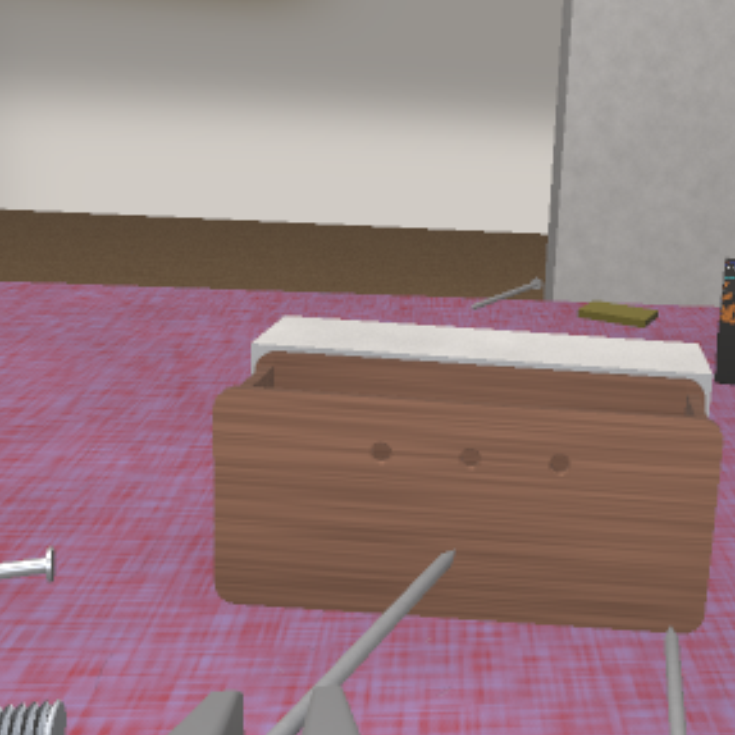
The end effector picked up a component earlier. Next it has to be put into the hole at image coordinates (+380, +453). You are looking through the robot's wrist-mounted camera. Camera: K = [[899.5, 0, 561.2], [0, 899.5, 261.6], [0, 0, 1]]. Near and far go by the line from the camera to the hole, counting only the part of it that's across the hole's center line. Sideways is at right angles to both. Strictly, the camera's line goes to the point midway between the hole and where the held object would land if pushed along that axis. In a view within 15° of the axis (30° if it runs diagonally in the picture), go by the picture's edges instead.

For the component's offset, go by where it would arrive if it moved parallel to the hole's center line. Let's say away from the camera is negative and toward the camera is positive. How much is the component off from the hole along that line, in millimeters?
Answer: -13.2 mm

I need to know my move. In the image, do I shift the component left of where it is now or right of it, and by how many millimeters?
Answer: Left of it, 23.4 mm

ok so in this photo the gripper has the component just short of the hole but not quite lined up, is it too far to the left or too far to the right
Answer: too far to the right

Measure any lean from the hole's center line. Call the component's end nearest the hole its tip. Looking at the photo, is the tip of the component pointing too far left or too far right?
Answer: It's pointing too far right.
